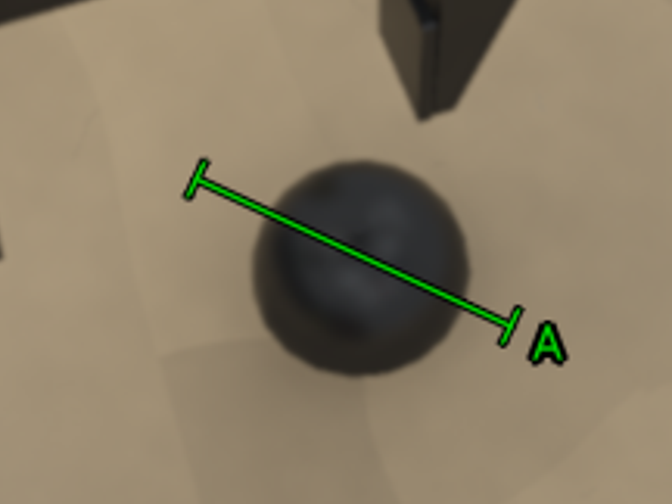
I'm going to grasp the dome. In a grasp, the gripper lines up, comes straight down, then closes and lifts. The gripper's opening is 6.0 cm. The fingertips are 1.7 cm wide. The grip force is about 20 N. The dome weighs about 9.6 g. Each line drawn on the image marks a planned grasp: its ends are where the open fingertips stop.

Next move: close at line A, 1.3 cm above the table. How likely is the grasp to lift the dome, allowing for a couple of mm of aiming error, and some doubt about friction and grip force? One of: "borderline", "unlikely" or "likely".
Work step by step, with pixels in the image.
Open fingertips: (196, 179) and (510, 326)
Way in: clear.
The fingers overlap it by 0.7 cm from their tips.
They meet a corner or a slope.
That's too steep for friction to hold.
Answer: unlikely
